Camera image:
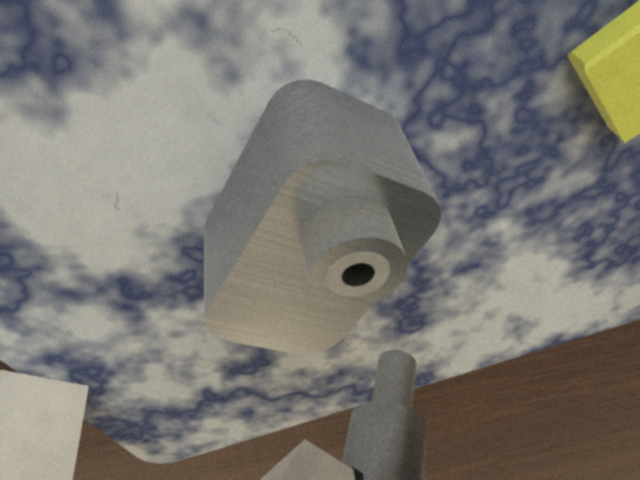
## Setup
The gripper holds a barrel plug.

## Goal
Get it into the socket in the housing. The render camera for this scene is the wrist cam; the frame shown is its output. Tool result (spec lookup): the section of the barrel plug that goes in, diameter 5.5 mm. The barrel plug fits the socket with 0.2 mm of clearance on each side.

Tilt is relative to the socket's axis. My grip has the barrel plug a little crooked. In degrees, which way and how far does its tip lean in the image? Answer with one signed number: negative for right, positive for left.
-20°

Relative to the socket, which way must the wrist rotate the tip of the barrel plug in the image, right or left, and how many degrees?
Left, 20 degrees

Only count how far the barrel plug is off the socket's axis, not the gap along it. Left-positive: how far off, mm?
-2.3 mm

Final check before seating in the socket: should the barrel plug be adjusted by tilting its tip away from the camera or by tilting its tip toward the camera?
It should be adjusted by tilting its tip 9° toward the camera.

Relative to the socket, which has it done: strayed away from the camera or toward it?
toward

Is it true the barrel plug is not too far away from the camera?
Yes
